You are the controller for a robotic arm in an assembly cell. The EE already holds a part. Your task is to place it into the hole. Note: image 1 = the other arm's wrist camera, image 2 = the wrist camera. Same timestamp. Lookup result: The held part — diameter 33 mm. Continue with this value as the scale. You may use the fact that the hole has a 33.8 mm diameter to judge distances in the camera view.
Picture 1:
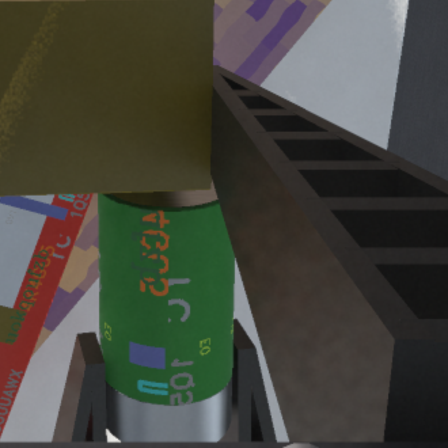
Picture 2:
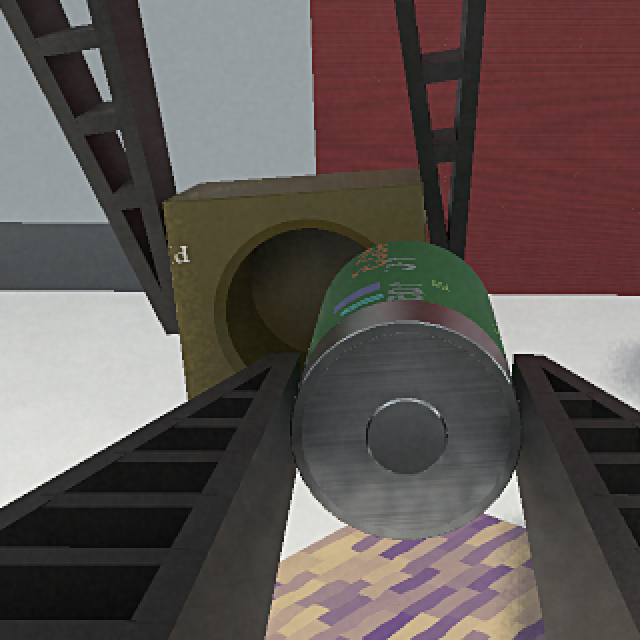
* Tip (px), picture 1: (166, 183)
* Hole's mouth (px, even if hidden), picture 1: (88, 161)
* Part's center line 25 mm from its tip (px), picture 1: (166, 280)
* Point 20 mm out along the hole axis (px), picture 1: (89, 243)
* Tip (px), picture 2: (407, 326)
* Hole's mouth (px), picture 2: (310, 316)
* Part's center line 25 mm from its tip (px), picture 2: (406, 363)
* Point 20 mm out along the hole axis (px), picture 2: (300, 338)
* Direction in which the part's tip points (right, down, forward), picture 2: [-0.01, -0.30, 0.95]
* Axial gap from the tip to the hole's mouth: 7 mm
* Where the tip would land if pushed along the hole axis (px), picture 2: (407, 319)
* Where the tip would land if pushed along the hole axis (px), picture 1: (166, 156)
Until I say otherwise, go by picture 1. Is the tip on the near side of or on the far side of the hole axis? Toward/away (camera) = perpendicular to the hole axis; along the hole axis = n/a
Far side
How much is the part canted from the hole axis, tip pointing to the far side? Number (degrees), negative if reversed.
-2.7
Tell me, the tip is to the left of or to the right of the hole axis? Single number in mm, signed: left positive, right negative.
-18
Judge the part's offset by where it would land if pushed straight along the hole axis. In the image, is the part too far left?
No
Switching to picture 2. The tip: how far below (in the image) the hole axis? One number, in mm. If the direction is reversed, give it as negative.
1
